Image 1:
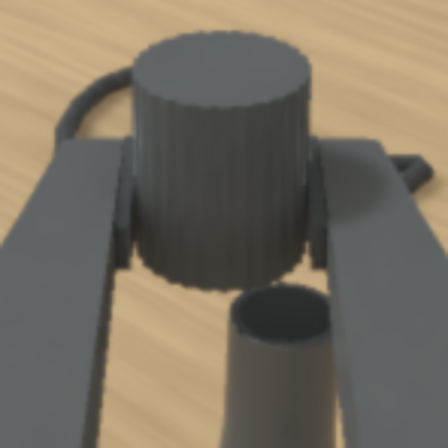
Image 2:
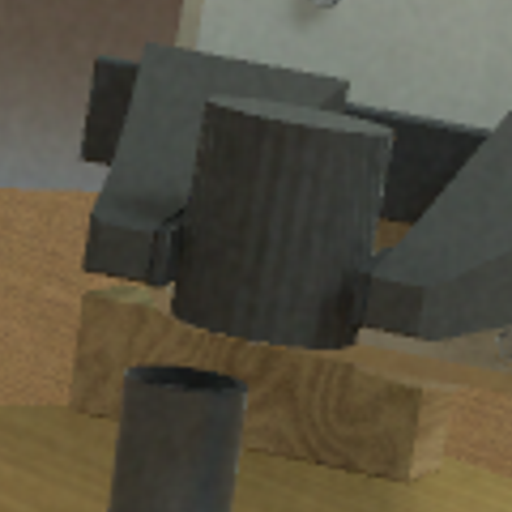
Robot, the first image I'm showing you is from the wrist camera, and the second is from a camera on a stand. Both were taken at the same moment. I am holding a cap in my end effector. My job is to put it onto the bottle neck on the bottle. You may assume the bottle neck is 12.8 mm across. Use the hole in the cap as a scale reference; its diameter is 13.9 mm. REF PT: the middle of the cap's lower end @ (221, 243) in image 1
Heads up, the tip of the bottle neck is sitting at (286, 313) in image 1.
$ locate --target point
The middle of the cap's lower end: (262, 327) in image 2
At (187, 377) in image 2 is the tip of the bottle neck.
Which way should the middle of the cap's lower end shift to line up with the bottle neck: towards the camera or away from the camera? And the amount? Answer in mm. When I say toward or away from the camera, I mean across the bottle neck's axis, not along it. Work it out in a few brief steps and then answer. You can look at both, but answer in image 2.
Image 2: leading end at (262, 327), bottle neck at (187, 377)
Image 1: leading end at (221, 243), bottle neck at (286, 313)
Let g be the gap along the axis, d the offset away from image 2's camera, and s the offset to the right in image 2
s ≈ 6.8 mm
In image 2 it looks 5.9 mm out along the axis: 0.98 g + 0.18 d = 5.9
In image 1 it looks 6.8 mm out along the axis: 0.83 g - 0.54 d - 0.13 s = 6.8
Solving: g = 6.7 mm, d = -3.9 mm
Answer: Away, 3.9 mm

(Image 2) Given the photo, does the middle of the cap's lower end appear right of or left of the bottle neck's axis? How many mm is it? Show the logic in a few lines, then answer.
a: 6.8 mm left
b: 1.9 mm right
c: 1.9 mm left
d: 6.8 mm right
Leading end at (262, 327), bottle neck at (187, 377)
Gap along the axis ≈ 6.8 mm
Pushed straight on, it lands at (253, 393)
Its miss has a component of 67.7 px right
Scale that way ≈ 9.9 px/mm
Offset = 67.7 / 9.9 = 6.8 mm
Answer: d

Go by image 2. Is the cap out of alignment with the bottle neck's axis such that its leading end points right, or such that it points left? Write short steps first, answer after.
Leading end at (262, 327)
20 mm back along its center line: (297, 129)
If it were straight, that would be at (289, 128)
The difference has a component of 8.0 px right
At about 10.17 px/mm, that's 8.0 / 10.17 = 0.8 mm
Its upper end leans asin(0.8 / 20) = 2° that way, so its leading end points left
Answer: Left

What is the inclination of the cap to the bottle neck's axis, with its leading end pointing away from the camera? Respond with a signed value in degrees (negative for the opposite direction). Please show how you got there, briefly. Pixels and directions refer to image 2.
If it were straight, the cap would be seen about 81° from end-on
It's seen about 81° from end-on
Its upper end leans 81 - 81 = 0°
Answer: 0
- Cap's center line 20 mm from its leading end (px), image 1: (221, 79)
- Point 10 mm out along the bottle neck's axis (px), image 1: (291, 233)
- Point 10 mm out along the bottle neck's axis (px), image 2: (200, 280)
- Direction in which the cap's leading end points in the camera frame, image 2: [-0.17, 0.96, 0.24]
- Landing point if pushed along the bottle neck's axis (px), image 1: (219, 296)

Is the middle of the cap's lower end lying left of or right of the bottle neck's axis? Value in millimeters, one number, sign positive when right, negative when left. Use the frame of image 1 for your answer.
-7.5

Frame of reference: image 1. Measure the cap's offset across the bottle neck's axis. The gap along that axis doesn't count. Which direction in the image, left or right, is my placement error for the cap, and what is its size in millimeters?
Left, 7.5 mm

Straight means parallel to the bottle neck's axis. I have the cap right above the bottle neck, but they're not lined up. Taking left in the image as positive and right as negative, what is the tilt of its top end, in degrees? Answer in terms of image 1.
2°

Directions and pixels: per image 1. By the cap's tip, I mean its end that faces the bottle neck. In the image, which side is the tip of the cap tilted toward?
Right
